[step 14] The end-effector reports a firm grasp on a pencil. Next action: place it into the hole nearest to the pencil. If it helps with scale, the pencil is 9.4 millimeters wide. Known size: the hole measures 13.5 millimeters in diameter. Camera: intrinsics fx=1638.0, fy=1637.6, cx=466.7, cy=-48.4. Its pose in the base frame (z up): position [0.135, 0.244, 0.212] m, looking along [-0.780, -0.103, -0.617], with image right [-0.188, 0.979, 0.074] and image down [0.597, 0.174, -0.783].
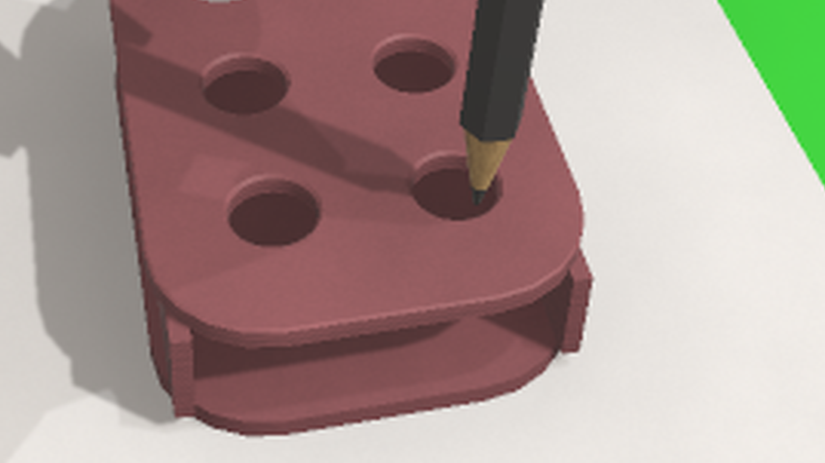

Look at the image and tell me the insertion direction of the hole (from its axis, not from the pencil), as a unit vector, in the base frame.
[0.00, 0.00, -1.00]
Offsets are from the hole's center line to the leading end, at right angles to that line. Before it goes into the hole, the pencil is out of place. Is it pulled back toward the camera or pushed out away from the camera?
Pulled back
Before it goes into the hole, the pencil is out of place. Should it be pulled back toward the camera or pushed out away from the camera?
Pushed out
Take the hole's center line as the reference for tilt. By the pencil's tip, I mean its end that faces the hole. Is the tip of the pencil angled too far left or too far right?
Too far left
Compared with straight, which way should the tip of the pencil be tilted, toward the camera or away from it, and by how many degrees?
Toward the camera, 3°
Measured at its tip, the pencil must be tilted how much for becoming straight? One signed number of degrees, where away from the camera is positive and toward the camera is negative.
-3°
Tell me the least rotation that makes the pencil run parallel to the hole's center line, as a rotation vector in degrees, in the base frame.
[2, -2, 0]
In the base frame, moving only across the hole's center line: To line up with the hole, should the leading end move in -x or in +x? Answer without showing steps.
-x
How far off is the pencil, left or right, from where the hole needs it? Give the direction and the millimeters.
3.5 mm right
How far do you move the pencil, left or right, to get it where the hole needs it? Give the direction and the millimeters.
3.5 mm left
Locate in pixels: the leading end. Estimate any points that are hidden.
x=476, y=203
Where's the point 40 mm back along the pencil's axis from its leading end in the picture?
x=509, y=7
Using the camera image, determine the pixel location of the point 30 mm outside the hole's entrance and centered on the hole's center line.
x=470, y=35
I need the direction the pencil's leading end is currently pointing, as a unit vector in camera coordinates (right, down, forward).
[-0.11, 0.75, 0.65]
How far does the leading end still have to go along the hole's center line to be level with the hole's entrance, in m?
0.0011 m
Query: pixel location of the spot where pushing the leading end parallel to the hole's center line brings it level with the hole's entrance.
x=476, y=207
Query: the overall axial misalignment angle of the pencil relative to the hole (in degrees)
3°
